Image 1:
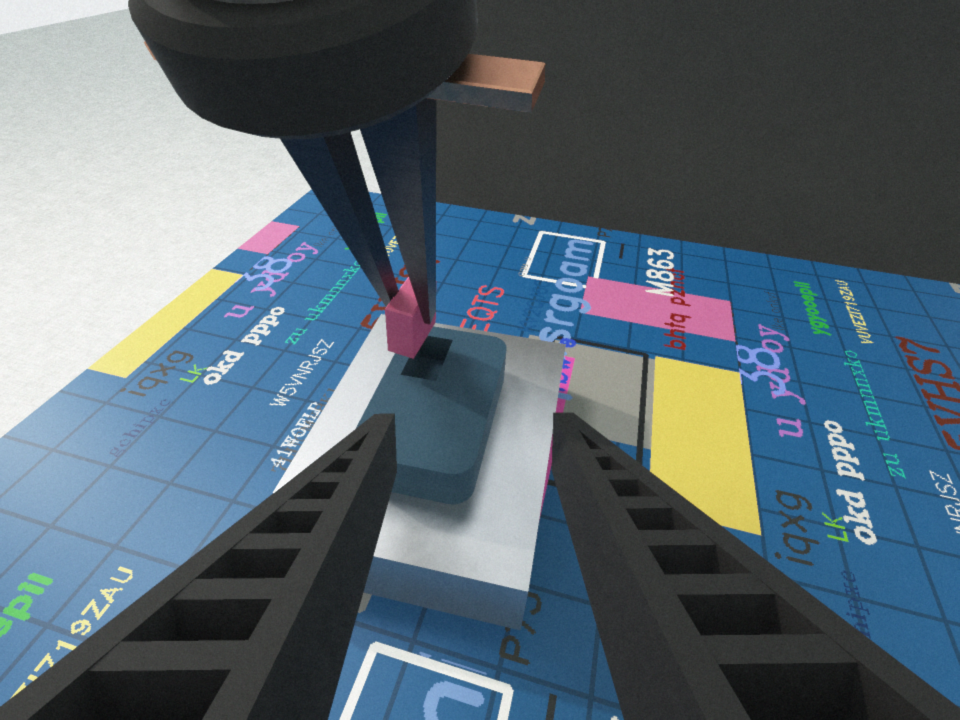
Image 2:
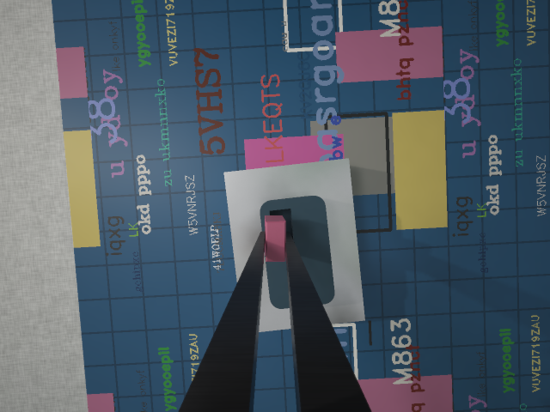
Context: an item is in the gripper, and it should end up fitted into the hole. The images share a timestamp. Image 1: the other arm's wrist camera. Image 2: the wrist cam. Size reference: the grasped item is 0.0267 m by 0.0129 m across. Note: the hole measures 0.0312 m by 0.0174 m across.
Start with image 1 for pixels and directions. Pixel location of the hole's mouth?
(427, 356)
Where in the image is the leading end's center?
(412, 337)
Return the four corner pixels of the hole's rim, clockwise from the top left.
(420, 334), (452, 339), (436, 381), (400, 374)
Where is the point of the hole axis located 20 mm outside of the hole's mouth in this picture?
(426, 324)
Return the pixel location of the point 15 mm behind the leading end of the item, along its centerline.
(411, 313)
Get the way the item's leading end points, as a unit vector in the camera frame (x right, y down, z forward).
[-0.07, 0.70, 0.71]
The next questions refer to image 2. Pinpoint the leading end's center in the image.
(273, 232)
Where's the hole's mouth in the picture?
(282, 229)
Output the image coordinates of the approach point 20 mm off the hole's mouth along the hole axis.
(283, 232)
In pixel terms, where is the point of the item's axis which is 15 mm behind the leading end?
(274, 237)
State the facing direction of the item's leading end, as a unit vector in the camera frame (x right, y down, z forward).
[-0.06, -0.11, 0.99]
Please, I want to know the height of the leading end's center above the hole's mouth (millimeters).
11.0
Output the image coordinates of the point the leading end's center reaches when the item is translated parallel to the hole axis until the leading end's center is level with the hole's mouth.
(273, 230)
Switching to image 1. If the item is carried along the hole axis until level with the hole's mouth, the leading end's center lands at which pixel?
(413, 354)
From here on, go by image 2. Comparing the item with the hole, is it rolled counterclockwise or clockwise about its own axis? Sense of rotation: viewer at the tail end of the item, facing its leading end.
clockwise
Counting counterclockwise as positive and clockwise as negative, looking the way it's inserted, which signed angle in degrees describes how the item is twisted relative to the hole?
-6.4°
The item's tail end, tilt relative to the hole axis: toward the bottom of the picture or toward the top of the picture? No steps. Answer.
down
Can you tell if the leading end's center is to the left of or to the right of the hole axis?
left
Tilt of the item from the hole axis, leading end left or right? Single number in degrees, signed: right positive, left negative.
-3.6
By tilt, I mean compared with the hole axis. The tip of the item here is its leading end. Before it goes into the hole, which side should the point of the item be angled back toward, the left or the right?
It should be angled back toward the right.
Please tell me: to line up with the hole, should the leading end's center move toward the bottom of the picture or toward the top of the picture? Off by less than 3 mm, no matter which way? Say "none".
none
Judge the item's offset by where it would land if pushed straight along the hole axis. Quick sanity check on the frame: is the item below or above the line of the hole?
Below
